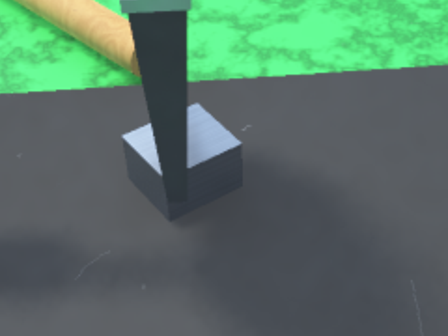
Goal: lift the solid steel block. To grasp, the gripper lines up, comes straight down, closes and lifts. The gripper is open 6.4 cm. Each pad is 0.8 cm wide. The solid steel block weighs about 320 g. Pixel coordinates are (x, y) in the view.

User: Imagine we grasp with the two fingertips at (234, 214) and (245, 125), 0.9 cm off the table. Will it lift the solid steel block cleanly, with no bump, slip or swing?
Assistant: No.
